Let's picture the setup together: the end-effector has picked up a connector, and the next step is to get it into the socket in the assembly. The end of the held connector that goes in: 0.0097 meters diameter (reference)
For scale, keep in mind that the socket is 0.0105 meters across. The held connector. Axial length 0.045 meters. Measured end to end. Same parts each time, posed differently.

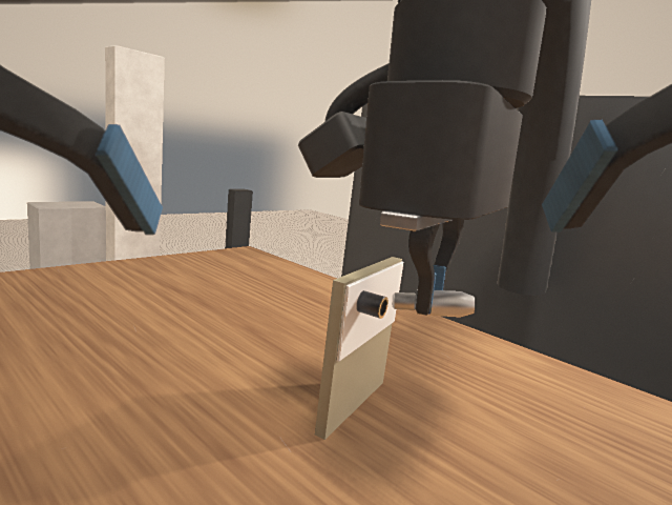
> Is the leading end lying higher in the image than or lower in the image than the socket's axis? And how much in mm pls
5.4 mm higher
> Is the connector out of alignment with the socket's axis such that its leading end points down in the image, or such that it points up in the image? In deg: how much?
13.1° down
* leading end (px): [392, 300]
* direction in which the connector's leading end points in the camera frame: [-0.98, -0.03, 0.18]

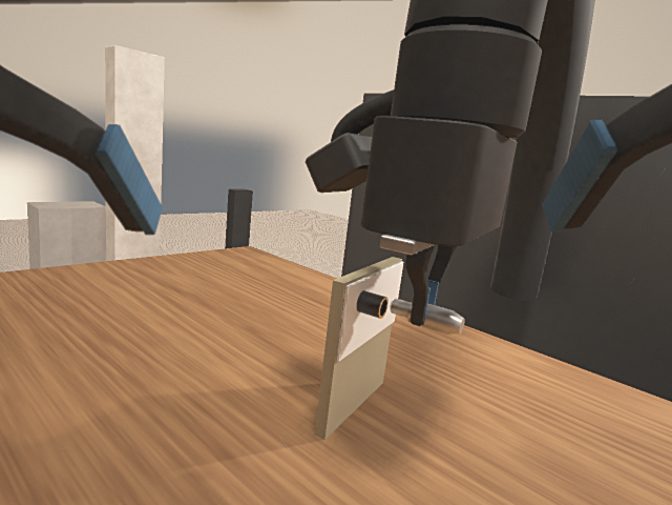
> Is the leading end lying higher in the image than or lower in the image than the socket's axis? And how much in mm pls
3.0 mm higher
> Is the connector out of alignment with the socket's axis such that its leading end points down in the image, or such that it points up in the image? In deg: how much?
0.5° up
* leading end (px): [391, 305]
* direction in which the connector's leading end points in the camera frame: [-0.84, -0.21, 0.49]

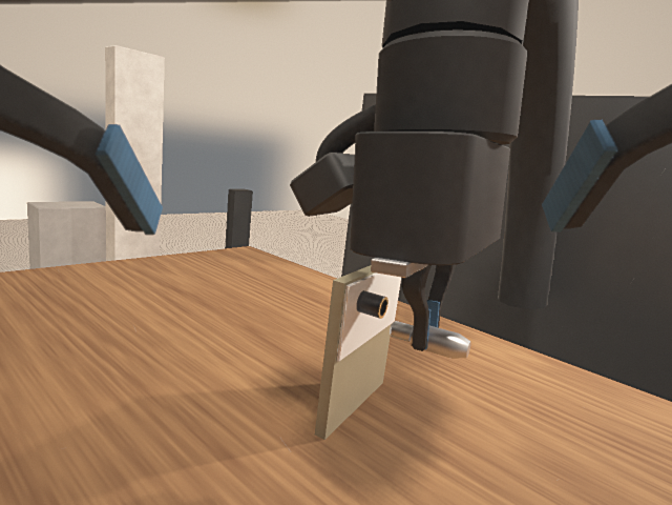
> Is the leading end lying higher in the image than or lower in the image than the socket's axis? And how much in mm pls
10.2 mm lower
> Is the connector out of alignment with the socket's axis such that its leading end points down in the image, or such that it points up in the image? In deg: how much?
2.0° down
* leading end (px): [391, 328]
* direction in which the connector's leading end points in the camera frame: [-0.88, -0.18, 0.44]

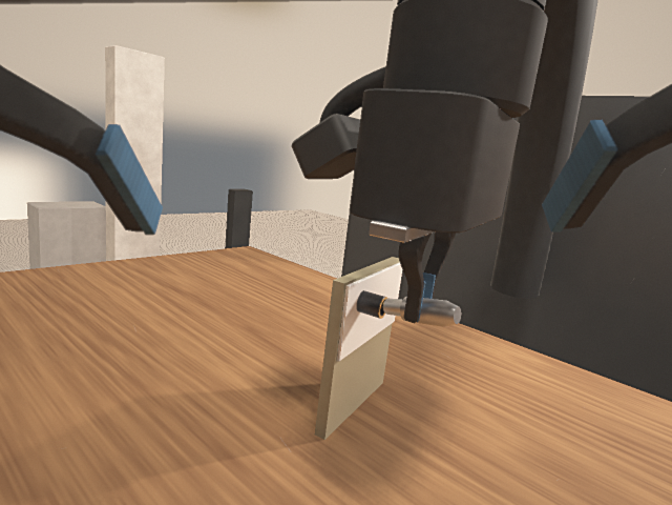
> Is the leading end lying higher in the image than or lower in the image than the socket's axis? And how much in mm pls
1.5 mm higher
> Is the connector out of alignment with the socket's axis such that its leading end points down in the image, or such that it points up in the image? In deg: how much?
7.3° down
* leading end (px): [386, 305]
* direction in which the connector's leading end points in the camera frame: [-0.77, -0.03, 0.64]

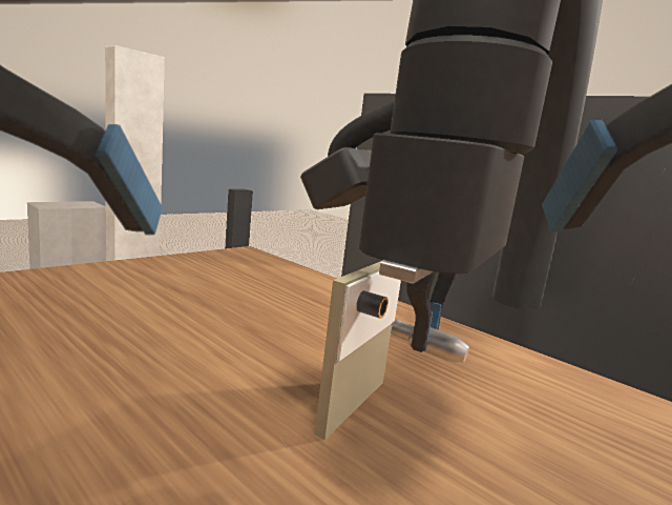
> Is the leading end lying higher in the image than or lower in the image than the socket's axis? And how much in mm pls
9.1 mm lower
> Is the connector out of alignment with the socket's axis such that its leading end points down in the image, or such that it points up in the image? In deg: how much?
3.1° up
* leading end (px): [392, 326]
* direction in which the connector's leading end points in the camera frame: [-0.85, -0.27, 0.45]

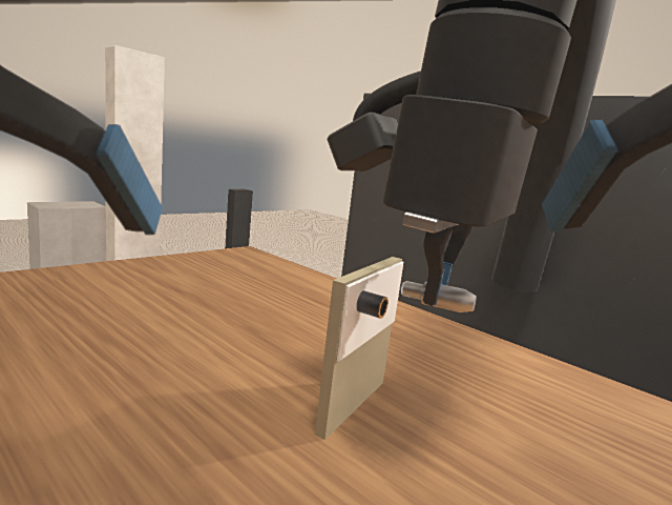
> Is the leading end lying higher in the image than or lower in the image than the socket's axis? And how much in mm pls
15.0 mm higher
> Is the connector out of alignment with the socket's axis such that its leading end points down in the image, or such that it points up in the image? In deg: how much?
2.7° down
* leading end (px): [402, 287]
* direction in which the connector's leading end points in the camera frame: [-0.90, -0.18, 0.40]

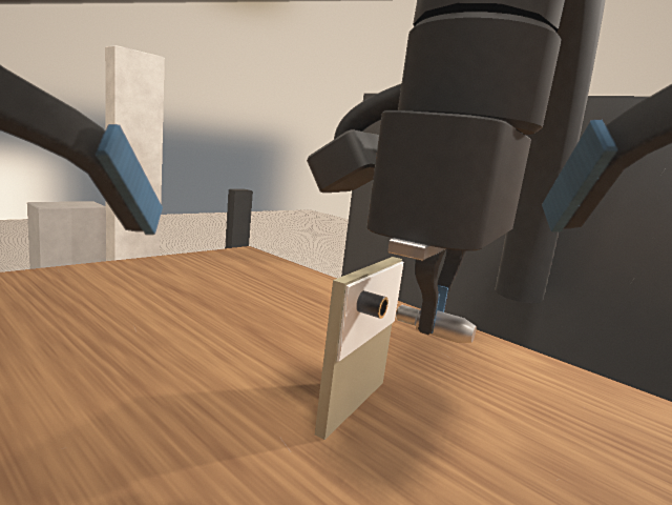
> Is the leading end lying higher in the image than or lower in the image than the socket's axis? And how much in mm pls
0.0 mm
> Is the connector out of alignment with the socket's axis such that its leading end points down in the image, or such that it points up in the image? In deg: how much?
0.0°
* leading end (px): [397, 312]
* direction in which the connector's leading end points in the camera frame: [-0.86, -0.21, 0.46]

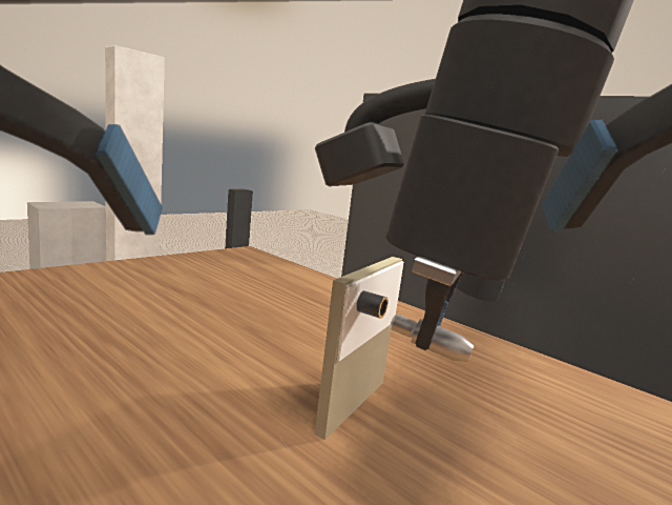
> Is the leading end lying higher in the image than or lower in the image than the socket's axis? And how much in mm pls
5.9 mm lower
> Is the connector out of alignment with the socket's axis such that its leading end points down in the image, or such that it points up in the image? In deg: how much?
5.7° up
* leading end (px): [392, 321]
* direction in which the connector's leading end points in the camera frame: [-0.88, -0.33, 0.33]
